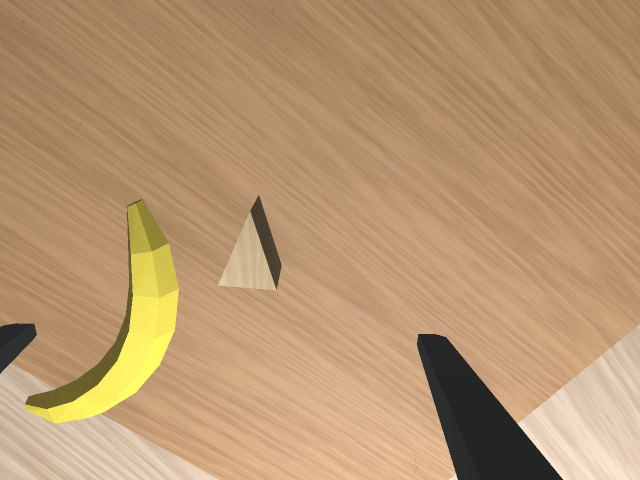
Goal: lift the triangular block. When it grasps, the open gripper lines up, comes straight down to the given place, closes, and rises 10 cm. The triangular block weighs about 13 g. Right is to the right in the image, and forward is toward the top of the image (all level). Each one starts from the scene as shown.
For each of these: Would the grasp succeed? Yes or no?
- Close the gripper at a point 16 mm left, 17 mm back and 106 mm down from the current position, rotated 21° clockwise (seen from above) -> No
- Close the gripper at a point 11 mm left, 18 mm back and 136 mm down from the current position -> Yes
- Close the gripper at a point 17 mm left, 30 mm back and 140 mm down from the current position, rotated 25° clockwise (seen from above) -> Yes
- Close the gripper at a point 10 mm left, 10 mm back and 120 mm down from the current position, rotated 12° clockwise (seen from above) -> Yes
